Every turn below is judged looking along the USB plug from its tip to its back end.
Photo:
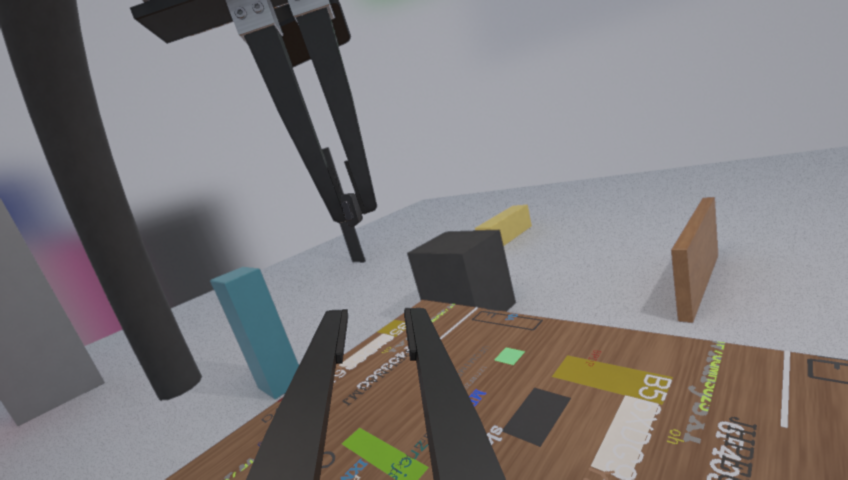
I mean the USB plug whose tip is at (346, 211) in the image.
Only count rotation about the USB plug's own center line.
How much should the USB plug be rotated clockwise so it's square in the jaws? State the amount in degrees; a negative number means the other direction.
-4

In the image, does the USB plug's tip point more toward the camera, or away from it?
toward
